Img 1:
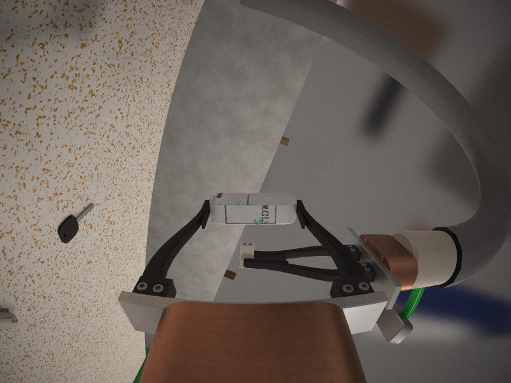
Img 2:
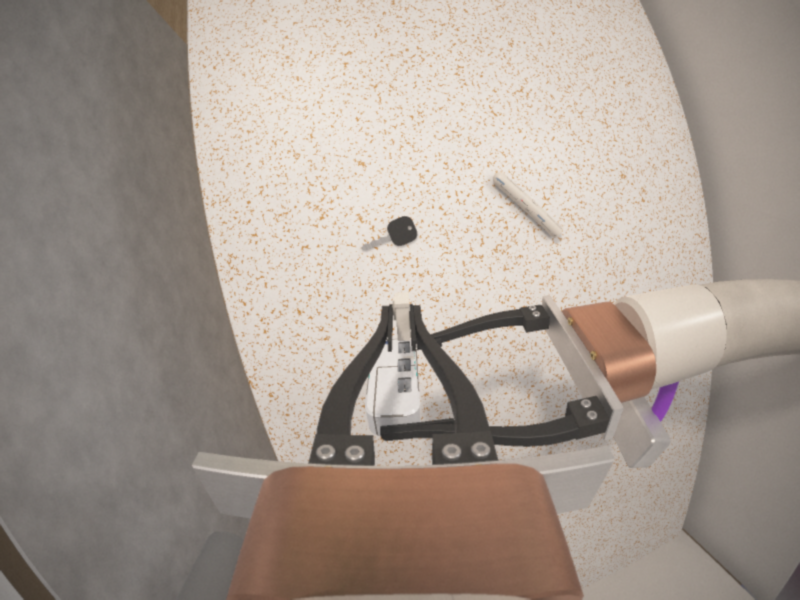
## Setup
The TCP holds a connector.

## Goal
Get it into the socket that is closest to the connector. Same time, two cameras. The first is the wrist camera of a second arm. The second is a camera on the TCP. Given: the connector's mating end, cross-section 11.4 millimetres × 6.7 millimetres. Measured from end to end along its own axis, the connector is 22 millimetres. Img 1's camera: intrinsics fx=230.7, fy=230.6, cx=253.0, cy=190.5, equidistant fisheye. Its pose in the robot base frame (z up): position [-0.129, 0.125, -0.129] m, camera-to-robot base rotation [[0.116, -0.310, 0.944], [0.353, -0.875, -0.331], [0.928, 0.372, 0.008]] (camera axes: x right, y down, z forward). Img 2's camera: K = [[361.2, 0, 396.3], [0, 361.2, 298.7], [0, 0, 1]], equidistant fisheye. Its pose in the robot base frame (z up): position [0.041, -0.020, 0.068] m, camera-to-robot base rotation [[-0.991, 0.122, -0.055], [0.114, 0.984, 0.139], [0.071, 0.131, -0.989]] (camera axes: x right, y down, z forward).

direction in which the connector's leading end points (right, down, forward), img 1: [0.05, -0.96, -0.29]
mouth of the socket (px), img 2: (404, 364)
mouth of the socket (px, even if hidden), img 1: (246, 220)
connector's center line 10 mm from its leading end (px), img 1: (247, 254)
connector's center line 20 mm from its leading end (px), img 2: (402, 301)
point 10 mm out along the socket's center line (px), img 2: (402, 350)

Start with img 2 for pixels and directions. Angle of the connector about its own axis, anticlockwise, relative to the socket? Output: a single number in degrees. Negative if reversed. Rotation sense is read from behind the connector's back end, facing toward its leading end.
1
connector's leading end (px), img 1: (247, 244)
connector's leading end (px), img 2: (404, 335)
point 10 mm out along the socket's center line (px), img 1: (246, 232)
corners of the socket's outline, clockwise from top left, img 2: (397, 358), (410, 357), (411, 371), (397, 372)

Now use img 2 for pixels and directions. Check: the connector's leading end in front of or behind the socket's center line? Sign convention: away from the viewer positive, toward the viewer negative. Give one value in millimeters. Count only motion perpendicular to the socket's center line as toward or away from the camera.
-0.5

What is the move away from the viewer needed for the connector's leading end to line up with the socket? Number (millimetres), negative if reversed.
0.5
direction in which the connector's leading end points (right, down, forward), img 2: [0.06, 0.90, 0.44]
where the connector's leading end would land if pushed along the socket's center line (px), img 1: (247, 221)
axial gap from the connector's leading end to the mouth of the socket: 20.4 mm
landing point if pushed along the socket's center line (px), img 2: (406, 365)
